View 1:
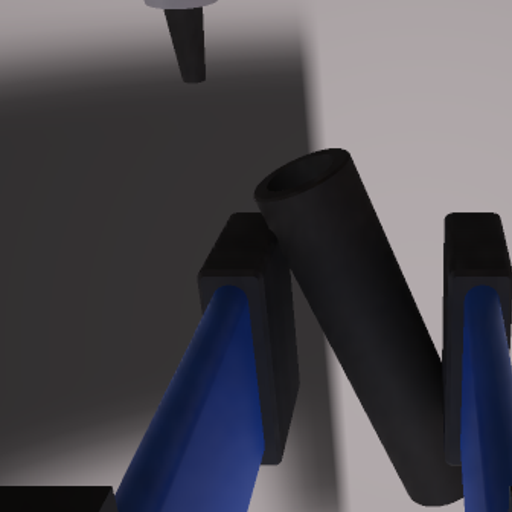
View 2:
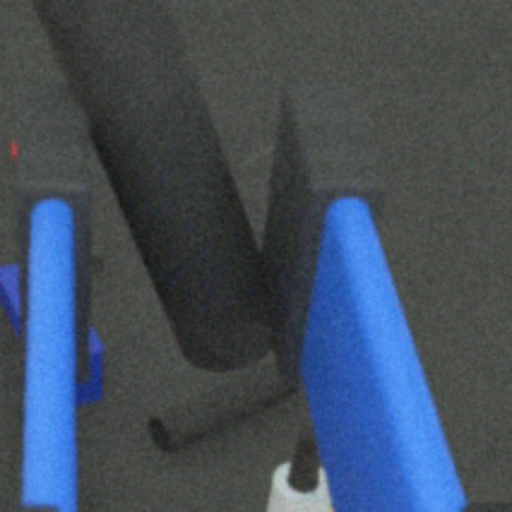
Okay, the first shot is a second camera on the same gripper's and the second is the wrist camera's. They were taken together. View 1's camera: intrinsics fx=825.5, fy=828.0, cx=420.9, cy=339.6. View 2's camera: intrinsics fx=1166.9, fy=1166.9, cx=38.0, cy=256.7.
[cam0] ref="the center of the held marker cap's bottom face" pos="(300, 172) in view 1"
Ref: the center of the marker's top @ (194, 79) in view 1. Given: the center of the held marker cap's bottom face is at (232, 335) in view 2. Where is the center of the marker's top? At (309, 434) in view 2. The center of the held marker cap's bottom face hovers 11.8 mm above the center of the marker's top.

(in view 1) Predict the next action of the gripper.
Swing the held marker cap's tail end 20° to the left and 7° further from the camera, pivoting on its leading end. Move the held marker cap 0.0100 m to the left and 0.0017 m nearer to the camera. Then slide it straight on.
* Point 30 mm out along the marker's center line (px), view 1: (232, 323)
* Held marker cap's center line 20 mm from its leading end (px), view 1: (367, 313)
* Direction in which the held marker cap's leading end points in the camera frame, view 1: [-0.35, -0.79, -0.51]
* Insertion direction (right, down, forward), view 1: [0.00, -0.82, -0.57]
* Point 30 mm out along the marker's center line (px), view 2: (342, 217)
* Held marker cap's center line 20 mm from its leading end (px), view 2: (179, 199)
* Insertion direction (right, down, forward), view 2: [0.02, 0.83, 0.56]
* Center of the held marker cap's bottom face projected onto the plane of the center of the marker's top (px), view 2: (225, 413)
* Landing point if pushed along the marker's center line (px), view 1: (291, 68)
